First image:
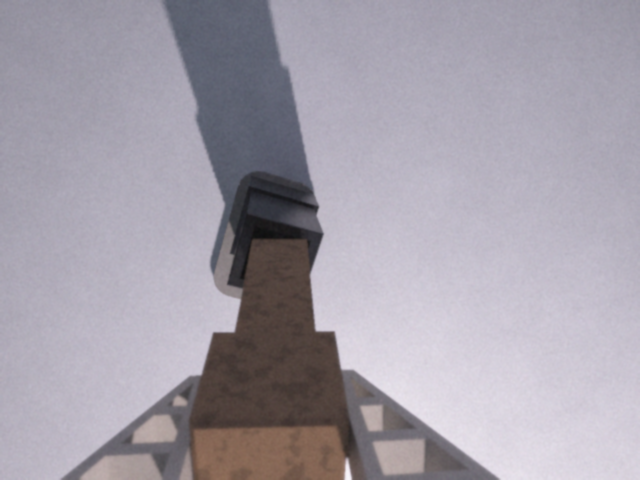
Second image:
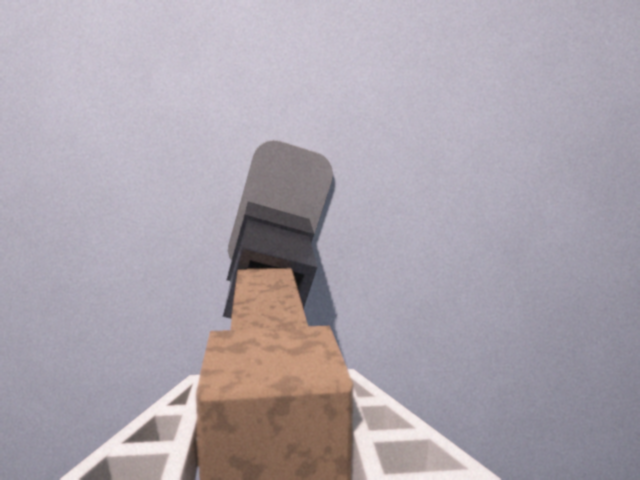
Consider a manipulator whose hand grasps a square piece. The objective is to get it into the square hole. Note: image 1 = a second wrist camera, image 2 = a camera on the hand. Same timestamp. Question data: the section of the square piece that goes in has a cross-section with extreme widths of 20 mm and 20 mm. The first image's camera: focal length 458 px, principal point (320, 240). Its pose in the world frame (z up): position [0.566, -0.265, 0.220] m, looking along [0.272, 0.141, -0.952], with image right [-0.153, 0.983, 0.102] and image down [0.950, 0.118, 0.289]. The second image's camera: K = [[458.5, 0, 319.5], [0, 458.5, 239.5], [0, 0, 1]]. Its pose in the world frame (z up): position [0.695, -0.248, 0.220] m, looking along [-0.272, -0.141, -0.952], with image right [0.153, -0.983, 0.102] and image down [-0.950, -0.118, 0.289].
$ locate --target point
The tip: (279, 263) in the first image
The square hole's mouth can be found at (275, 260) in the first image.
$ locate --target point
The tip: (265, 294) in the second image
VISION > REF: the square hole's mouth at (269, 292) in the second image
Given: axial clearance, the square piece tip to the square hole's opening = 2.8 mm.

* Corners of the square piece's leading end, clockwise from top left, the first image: (252, 239), (306, 239), (305, 287), (253, 287)
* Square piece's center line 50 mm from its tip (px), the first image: (276, 339)
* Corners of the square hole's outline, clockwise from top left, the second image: (249, 259), (304, 274), (288, 323), (234, 310)
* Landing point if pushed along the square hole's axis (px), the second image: (265, 291)
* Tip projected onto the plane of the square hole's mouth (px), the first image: (279, 261)
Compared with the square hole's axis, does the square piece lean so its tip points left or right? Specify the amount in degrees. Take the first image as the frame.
Right, 2 degrees
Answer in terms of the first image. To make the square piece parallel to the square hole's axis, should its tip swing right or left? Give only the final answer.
Left
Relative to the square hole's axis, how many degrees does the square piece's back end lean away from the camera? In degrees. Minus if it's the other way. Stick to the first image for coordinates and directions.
5
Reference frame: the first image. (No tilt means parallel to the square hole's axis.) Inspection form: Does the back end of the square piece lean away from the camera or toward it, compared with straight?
The back end leans 5° away from the camera.
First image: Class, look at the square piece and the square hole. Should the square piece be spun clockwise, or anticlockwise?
clockwise
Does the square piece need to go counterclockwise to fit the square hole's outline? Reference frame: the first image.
No
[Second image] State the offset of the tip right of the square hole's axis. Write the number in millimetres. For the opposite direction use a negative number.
-1.8
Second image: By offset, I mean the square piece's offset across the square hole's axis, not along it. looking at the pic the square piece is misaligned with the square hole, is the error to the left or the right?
to the left
